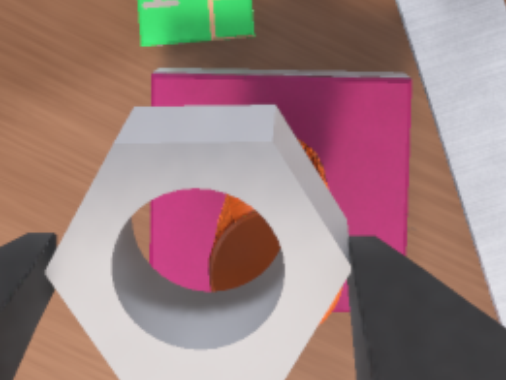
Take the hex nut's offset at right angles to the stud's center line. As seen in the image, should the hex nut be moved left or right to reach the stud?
Right

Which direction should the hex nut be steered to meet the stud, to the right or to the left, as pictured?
It should be steered to the right.

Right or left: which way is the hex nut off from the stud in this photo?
It's off to the left.

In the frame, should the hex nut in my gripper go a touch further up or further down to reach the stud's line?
down

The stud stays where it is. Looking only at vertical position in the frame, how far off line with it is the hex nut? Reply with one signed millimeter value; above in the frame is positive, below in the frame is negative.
+9 mm

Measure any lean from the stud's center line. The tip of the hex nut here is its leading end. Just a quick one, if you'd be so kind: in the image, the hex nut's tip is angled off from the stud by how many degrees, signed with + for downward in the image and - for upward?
-9°

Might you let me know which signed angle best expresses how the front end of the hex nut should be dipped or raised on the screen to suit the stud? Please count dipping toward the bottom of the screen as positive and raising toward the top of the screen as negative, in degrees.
+9°

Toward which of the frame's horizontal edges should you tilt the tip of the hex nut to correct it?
Toward the bottom edge
